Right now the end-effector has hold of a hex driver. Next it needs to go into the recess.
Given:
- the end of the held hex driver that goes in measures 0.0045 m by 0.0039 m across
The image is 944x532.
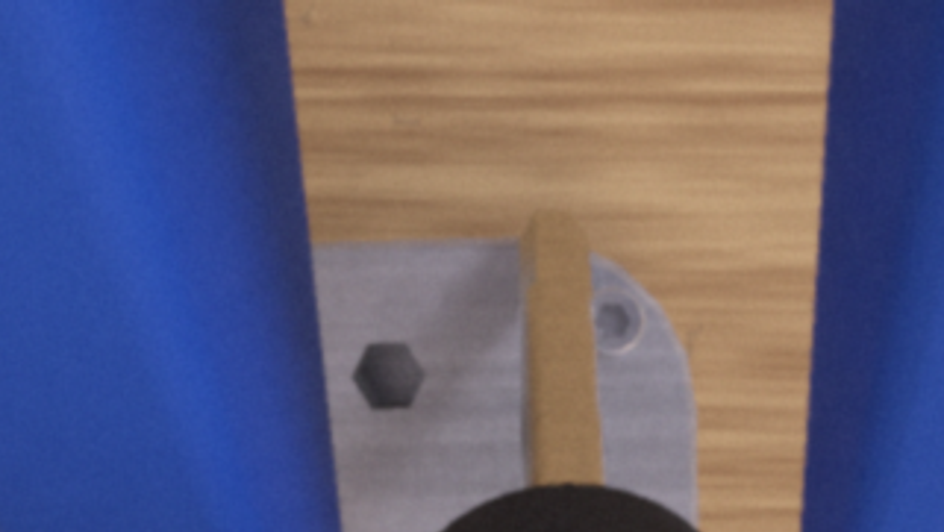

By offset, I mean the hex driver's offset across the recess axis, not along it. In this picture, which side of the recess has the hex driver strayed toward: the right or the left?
It has strayed toward the right.
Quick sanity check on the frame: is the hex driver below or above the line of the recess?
Above
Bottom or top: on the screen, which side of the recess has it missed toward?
top
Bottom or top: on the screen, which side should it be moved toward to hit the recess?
bottom
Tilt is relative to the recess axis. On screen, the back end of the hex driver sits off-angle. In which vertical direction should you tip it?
Up
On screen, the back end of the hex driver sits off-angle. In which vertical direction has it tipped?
Down
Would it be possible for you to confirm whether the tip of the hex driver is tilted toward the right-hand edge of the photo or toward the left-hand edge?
It is tilted toward the left-hand edge.
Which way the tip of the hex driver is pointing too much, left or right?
It points too much to the left.
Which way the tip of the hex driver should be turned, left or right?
It should be turned to the right.
